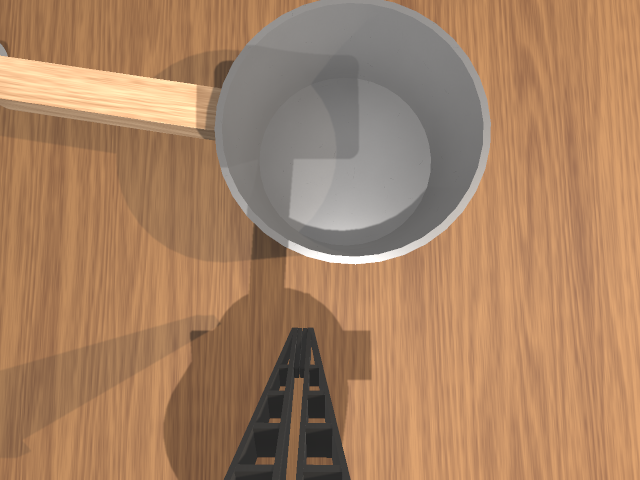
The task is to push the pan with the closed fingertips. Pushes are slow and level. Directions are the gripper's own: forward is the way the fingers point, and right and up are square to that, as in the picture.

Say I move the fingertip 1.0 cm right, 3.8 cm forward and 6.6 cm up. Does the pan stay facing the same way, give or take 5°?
Yes

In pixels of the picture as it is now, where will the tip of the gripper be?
[324, 179]

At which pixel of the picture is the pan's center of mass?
[330, 148]

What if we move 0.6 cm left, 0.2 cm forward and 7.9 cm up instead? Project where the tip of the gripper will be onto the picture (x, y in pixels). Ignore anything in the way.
[282, 170]

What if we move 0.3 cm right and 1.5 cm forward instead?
[310, 313]

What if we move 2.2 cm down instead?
[304, 365]

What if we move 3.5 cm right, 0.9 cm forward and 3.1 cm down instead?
[367, 363]
